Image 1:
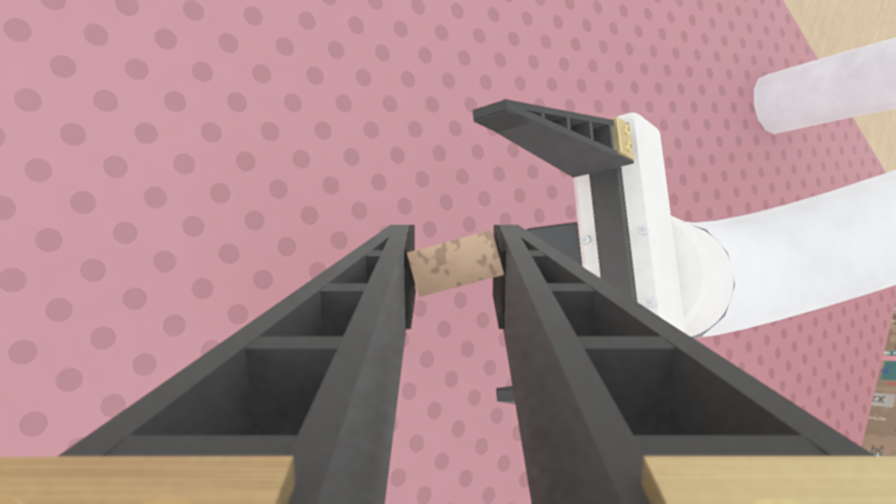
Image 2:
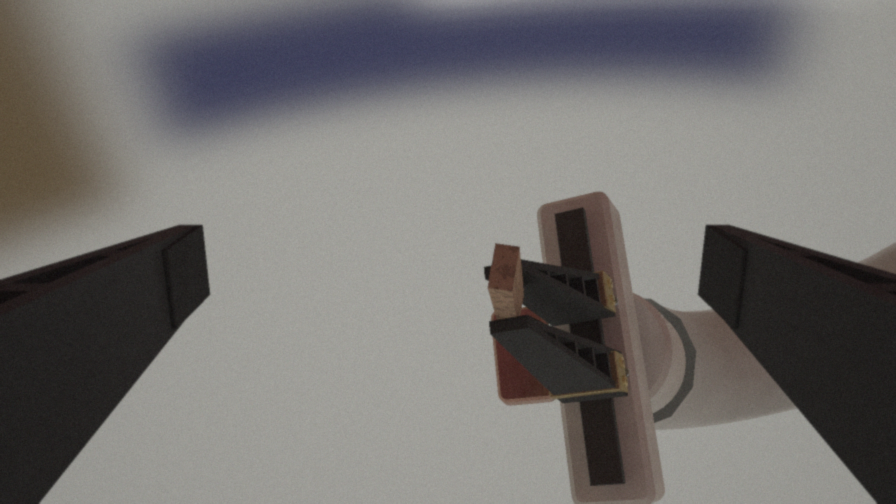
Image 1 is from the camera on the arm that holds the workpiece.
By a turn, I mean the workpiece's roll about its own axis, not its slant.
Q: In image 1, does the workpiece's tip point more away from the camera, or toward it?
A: away
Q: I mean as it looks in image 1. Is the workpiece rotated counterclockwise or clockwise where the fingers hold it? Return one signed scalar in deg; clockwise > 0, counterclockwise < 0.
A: -15
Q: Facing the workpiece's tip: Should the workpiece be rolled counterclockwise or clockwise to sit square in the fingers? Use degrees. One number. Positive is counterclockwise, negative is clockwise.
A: 15
